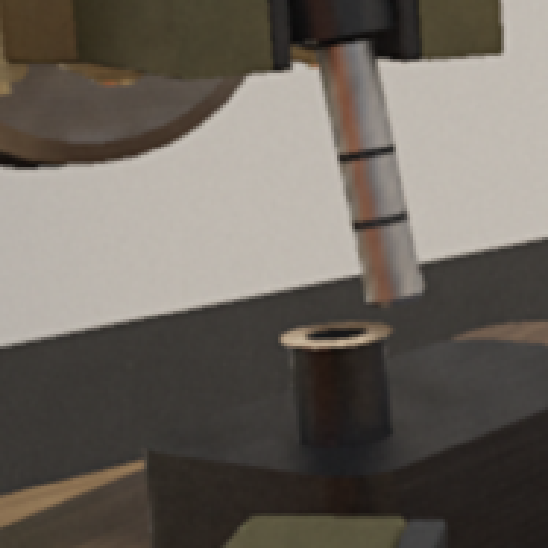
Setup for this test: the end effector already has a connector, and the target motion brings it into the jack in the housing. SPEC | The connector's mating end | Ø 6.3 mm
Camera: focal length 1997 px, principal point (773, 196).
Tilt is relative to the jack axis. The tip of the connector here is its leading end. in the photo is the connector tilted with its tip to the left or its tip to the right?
right
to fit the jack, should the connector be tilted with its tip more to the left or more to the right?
left
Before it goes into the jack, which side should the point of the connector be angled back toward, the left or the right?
It should be angled back toward the left.
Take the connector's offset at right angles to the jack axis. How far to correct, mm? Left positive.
7 mm
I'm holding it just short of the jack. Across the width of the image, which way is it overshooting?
To the right.
